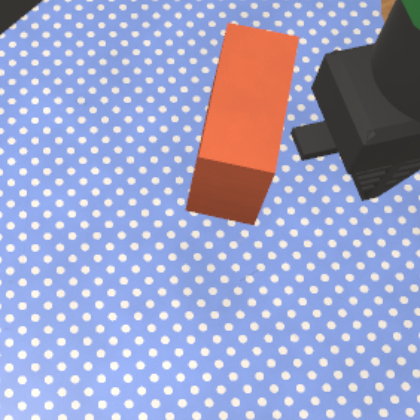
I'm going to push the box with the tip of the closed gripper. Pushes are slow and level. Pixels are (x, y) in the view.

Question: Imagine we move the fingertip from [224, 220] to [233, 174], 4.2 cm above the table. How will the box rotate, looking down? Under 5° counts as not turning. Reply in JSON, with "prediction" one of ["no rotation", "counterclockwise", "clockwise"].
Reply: {"prediction": "no rotation"}

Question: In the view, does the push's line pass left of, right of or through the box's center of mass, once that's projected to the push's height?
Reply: Through it

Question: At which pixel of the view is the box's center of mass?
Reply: [241, 125]

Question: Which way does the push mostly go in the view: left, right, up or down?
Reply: up
